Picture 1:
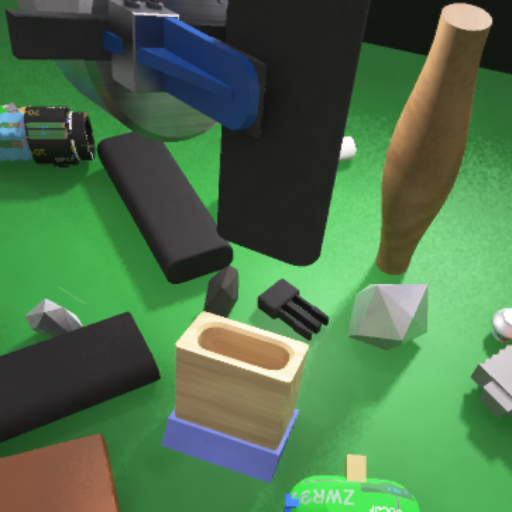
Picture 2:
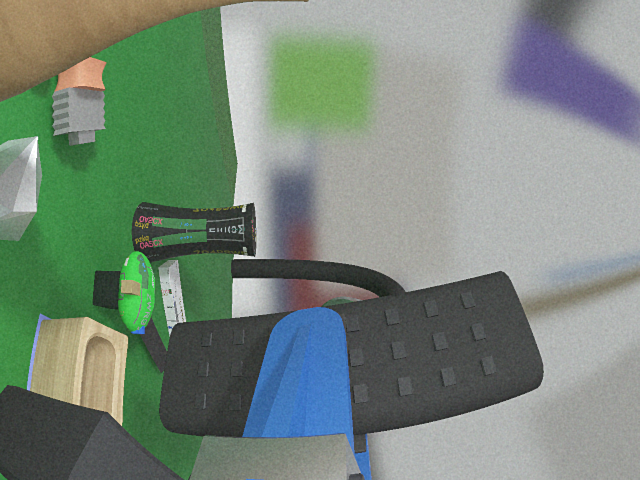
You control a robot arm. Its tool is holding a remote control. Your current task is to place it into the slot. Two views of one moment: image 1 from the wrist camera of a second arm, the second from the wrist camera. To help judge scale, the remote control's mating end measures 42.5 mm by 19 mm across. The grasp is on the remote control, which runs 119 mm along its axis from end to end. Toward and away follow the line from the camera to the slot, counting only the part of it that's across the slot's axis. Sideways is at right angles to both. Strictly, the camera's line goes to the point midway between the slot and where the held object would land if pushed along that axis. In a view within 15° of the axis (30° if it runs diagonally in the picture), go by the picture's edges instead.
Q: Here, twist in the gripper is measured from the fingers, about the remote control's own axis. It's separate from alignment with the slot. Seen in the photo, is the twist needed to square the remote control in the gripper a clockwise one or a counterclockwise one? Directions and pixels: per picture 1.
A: It's a clockwise twist.
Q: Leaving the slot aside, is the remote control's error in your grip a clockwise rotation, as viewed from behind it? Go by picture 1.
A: No
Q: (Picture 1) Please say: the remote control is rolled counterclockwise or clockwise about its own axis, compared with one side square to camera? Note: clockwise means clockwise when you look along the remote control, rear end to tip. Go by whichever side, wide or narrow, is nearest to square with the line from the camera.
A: Clockwise
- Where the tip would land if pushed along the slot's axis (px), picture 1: (254, 343)
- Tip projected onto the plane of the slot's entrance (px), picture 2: (96, 372)
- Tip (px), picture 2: (178, 377)
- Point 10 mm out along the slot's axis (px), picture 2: (114, 383)
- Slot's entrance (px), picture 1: (244, 345)
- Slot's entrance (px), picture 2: (100, 381)
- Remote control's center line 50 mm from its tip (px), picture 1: (284, 105)
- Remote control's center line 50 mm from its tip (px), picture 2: (311, 372)
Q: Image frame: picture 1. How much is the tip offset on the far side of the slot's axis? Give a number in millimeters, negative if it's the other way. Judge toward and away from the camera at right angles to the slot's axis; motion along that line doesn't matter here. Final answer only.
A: 2.0
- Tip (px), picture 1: (268, 243)
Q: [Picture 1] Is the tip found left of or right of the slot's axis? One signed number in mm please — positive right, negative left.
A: 4.7
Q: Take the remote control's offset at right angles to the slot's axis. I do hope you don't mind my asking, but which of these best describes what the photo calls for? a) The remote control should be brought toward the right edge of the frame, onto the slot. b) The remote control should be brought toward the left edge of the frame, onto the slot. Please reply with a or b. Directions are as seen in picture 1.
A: b
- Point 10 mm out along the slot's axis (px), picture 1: (246, 327)
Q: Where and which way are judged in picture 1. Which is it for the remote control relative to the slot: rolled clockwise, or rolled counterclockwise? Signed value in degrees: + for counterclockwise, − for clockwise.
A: -8
